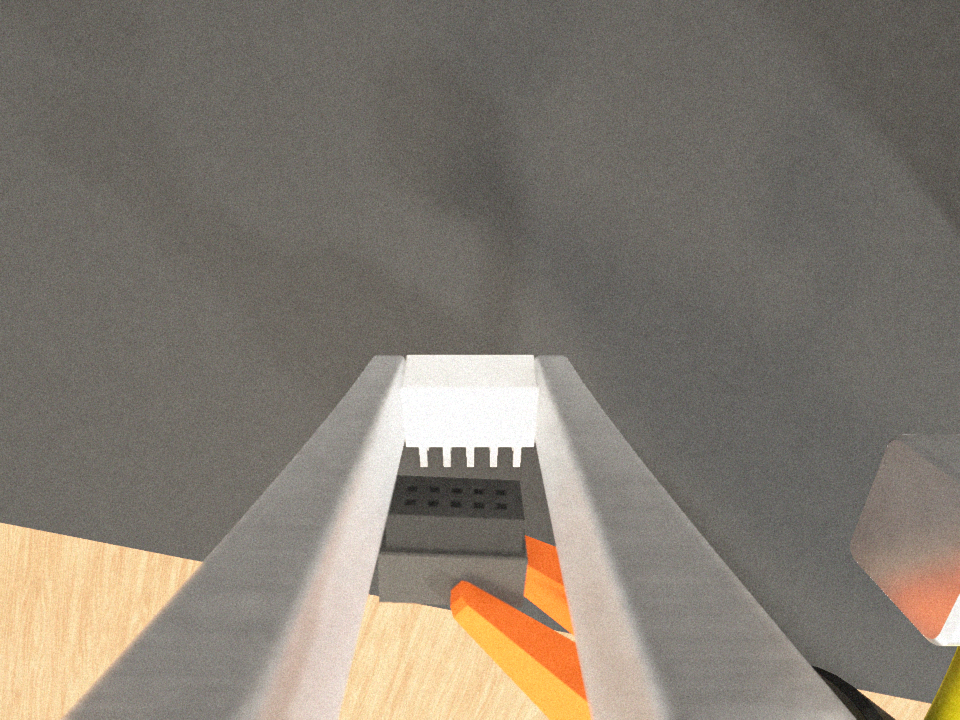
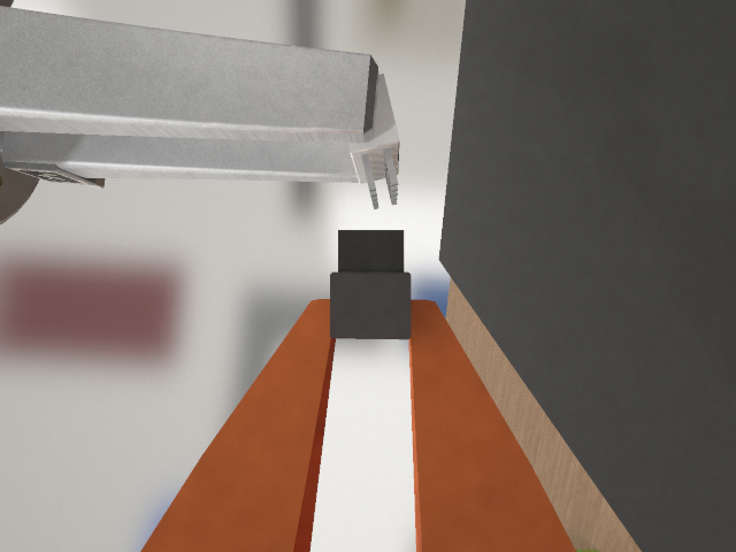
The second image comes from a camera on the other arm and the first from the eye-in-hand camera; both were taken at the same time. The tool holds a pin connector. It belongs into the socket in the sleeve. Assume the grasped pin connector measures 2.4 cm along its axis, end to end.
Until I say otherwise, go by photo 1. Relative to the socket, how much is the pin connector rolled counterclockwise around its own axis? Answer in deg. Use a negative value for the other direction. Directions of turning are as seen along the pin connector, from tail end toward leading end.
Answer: 0

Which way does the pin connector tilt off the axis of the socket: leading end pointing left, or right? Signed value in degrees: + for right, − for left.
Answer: 3

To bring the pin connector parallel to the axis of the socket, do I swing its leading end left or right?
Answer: left

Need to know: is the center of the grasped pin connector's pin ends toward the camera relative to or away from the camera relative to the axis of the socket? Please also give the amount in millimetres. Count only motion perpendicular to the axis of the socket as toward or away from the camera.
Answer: 2.9 mm away

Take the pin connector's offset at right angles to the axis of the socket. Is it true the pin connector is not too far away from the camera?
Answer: No

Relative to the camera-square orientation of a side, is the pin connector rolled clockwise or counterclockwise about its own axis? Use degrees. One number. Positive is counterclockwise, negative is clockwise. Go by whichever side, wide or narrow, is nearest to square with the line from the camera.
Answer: -1

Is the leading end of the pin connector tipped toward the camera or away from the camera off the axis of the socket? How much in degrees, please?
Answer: 13° away

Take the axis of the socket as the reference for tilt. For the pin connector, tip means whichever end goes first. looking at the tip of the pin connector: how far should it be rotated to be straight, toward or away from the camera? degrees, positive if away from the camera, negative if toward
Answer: -13°
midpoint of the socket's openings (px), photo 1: (456, 496)
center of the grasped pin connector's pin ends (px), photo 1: (470, 455)
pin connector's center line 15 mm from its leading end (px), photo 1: (470, 405)
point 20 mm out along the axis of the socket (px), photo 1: (460, 418)
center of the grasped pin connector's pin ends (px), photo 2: (384, 198)
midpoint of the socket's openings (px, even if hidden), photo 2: (373, 235)
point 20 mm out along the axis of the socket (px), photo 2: (374, 156)
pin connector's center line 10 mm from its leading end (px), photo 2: (375, 159)
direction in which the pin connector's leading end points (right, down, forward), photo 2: [0.22, 0.97, -0.06]
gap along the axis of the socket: 9.1 mm
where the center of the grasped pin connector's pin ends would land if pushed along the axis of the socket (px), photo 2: (384, 234)
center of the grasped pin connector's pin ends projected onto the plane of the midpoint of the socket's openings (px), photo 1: (468, 489)

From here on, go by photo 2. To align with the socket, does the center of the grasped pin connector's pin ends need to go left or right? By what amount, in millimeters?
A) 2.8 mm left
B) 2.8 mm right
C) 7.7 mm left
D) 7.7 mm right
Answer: A
